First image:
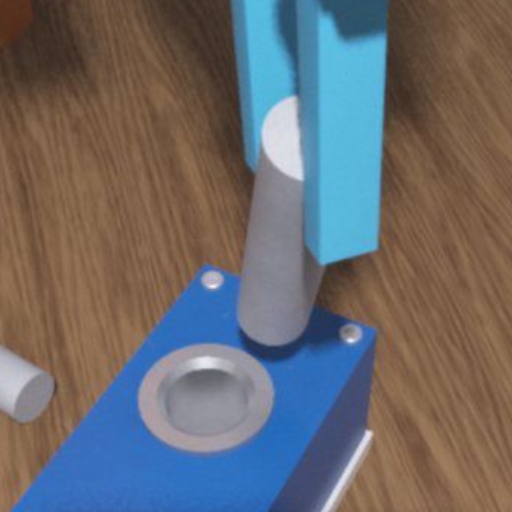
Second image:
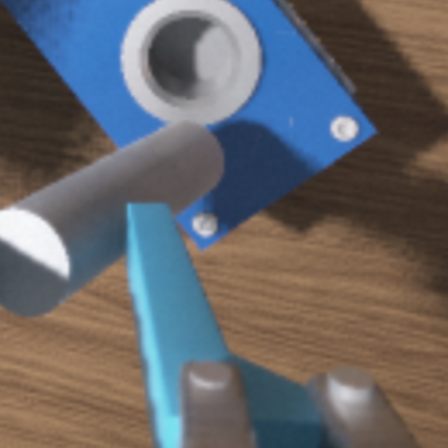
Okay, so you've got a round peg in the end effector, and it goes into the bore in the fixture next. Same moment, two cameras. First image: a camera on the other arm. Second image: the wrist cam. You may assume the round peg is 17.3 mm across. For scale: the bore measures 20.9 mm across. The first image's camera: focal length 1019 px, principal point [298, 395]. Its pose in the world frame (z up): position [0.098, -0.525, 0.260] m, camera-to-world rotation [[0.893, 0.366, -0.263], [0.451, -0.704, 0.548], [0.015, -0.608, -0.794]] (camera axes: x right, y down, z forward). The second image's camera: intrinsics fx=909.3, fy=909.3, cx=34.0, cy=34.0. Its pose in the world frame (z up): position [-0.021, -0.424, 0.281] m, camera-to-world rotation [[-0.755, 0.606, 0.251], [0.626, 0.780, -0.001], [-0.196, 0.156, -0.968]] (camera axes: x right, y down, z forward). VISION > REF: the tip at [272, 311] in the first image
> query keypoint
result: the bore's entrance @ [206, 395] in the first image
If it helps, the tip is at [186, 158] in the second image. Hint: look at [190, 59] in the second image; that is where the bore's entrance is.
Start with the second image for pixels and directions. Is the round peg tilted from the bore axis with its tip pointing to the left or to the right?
Right
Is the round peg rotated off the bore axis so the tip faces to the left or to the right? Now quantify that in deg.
19 degrees right
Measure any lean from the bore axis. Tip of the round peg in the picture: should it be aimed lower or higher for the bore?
higher
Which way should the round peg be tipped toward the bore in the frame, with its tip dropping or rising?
rising
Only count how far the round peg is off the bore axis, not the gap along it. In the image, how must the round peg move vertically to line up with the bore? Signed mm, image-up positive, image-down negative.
+18.4 mm
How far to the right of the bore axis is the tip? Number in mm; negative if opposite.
0.5
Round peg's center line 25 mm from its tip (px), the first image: [283, 263]
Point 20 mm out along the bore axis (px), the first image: [201, 343]
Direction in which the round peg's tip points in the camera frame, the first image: [-0.12, 0.33, 0.94]
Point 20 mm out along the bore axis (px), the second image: [187, 76]
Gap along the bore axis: 22.7 mm
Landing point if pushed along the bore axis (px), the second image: [190, 132]
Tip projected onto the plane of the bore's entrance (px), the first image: [273, 371]
